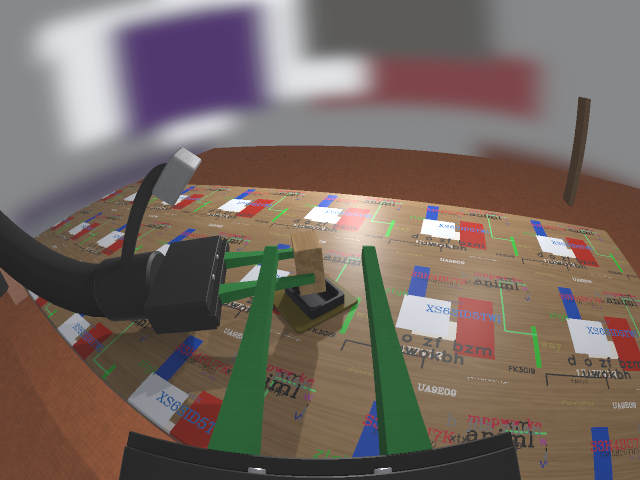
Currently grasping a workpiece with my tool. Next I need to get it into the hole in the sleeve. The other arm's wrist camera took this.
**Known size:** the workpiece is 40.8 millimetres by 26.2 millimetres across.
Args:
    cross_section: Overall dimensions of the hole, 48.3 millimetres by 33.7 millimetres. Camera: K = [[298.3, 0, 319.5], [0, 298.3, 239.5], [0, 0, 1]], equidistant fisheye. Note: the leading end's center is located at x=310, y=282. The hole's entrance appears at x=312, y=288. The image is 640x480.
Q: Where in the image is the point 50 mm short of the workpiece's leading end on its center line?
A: x=305, y=240

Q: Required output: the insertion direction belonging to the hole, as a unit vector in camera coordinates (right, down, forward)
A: [0.08, 0.86, 0.50]

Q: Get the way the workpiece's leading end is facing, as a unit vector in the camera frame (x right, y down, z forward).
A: [0.09, 0.89, 0.46]

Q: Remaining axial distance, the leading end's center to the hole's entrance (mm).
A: 9.0 mm

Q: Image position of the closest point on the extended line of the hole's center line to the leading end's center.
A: x=312, y=282

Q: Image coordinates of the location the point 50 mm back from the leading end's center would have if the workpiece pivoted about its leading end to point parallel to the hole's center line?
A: x=306, y=241

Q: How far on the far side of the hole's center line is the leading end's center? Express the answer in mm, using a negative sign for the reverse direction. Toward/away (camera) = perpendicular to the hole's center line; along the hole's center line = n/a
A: -0.8

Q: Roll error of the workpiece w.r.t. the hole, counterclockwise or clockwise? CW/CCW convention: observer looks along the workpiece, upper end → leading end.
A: Clockwise

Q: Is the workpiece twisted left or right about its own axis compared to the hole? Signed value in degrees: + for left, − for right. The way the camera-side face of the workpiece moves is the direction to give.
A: 24

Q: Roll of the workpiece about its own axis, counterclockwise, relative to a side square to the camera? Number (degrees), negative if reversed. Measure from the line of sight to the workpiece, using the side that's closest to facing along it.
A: 3
